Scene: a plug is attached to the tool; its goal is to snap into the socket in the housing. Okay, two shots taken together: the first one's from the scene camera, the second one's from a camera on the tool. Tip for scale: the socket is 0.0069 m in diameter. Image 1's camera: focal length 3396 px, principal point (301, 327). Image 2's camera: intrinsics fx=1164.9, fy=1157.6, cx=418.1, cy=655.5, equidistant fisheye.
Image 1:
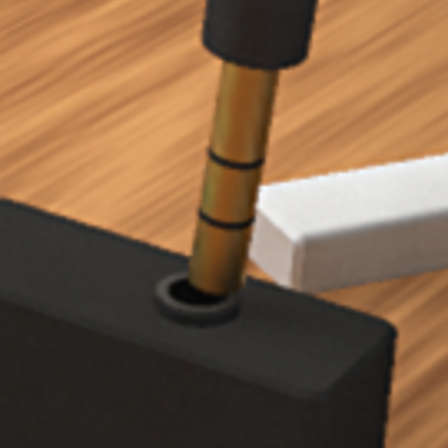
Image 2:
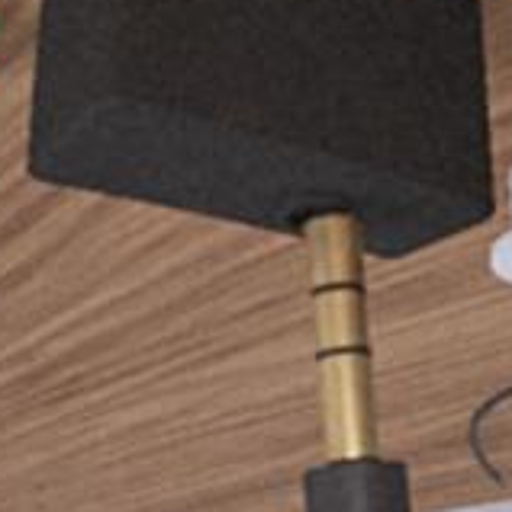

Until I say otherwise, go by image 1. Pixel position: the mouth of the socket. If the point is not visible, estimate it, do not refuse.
(197, 292)
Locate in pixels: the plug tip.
(214, 286)
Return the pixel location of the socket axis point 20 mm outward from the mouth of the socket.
(211, 130)
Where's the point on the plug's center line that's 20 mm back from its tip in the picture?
(241, 127)
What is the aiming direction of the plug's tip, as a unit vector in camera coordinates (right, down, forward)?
[-0.16, 0.85, 0.51]
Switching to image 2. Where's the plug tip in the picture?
(331, 217)
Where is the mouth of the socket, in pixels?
(314, 218)
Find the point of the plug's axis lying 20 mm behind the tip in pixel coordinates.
(346, 382)
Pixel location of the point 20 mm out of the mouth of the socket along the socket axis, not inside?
(317, 381)
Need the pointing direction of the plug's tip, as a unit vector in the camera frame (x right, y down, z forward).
[-0.10, -0.99, -0.02]
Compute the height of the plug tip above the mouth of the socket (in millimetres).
0.3
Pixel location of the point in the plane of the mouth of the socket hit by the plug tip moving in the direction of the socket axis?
(331, 215)
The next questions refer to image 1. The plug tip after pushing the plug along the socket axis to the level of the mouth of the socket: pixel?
(214, 288)
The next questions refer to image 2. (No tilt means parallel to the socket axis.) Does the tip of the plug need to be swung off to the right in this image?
Yes.
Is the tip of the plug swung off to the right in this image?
No.
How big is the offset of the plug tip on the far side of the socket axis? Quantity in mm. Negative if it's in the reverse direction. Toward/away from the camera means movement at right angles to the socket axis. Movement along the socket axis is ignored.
-0.8
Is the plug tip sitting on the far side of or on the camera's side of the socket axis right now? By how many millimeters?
0.8 mm to the camera's side
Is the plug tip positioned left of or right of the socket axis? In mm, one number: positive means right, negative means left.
2.0
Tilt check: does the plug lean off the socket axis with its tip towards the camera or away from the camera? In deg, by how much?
2° towards
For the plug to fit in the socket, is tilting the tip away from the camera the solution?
Yes
